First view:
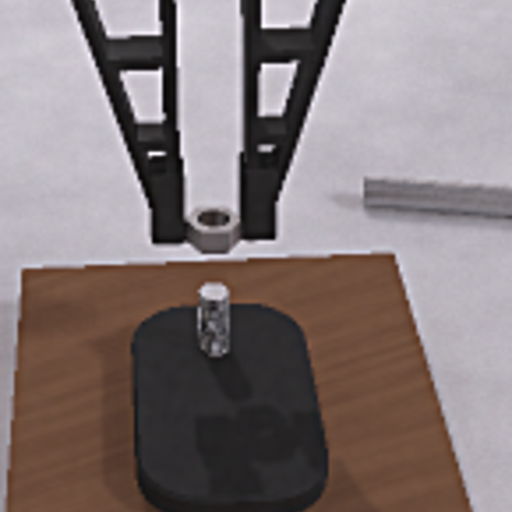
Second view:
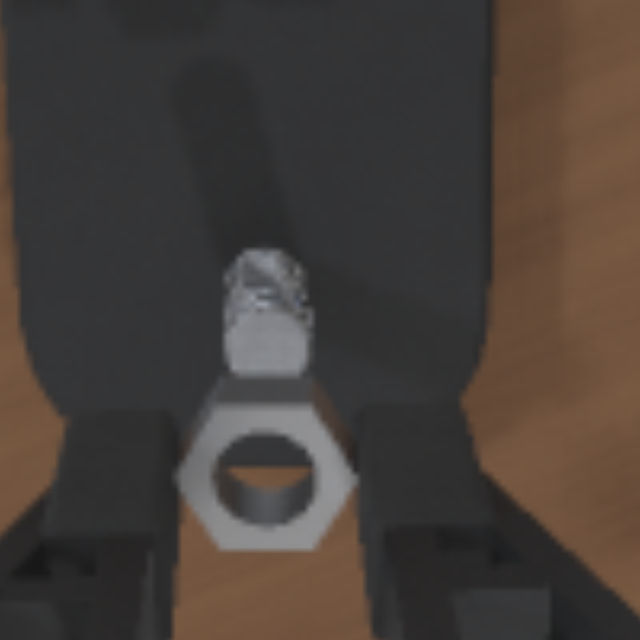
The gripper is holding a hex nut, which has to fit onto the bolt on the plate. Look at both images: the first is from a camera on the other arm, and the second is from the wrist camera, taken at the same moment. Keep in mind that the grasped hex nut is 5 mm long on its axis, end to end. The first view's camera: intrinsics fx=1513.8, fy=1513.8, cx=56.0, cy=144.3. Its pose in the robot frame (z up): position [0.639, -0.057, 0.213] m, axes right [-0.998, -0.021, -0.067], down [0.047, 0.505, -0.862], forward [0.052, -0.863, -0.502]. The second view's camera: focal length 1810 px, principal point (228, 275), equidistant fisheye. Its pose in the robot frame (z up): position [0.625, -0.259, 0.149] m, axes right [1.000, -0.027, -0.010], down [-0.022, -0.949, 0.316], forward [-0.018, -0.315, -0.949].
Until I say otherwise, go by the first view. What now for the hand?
Swing the hex nut's tail end 3° left, pivoting on its leading end. Move the hex nut 2 mm toward the camera. Then guide it straight on.
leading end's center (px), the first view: (212, 241)
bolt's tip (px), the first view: (213, 291)
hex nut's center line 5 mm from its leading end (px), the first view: (213, 219)
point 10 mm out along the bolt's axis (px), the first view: (213, 249)
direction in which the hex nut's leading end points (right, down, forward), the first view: [0.01, 0.88, 0.48]
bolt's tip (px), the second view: (268, 349)
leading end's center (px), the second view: (268, 443)
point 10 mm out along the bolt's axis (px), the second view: (269, 406)
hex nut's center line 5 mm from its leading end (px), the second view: (265, 479)
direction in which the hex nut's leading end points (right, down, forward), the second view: [0.06, -0.34, 0.94]
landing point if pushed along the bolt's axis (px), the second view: (267, 381)
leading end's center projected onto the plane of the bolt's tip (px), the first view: (213, 284)
